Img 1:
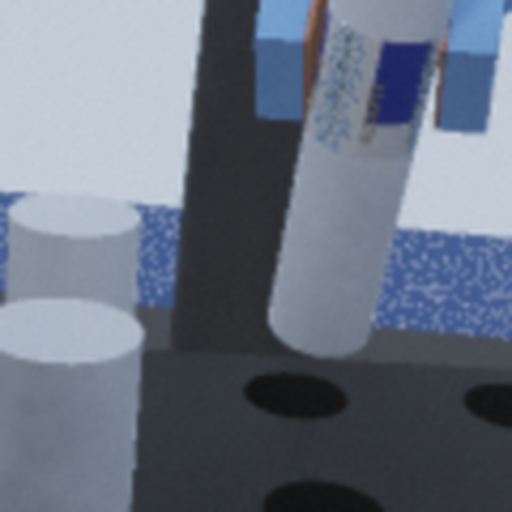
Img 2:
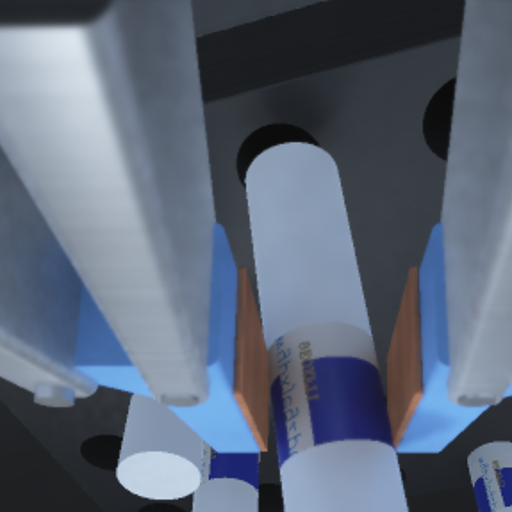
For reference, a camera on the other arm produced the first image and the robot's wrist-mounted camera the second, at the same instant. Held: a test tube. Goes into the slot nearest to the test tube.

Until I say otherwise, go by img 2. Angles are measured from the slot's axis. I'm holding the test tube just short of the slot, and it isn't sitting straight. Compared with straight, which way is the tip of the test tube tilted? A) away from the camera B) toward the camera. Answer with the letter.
B
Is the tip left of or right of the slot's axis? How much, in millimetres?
2.5 mm right
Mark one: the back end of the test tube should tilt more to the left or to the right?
left
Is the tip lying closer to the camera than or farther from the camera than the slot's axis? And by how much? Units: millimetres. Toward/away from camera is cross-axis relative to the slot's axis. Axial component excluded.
5.0 mm closer
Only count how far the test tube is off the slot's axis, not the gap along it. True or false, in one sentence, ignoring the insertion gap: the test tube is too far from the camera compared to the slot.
False, it is not too far from the camera.
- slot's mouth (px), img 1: (295, 395)
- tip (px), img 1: (318, 327)
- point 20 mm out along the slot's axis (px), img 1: (306, 306)
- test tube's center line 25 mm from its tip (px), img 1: (340, 229)
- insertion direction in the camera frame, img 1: [-0.08, 0.93, 0.35]
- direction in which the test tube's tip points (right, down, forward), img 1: [-0.13, 0.80, 0.58]
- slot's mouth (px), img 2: (281, 166)
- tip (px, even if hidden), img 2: (291, 177)
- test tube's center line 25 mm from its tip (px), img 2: (305, 261)
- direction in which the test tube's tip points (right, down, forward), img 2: [-0.14, -0.89, 0.44]
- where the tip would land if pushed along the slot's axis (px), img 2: (290, 147)
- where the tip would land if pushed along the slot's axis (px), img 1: (311, 387)
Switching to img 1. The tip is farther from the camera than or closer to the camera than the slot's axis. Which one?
farther
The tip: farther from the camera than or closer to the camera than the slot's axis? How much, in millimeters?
4.8 mm farther
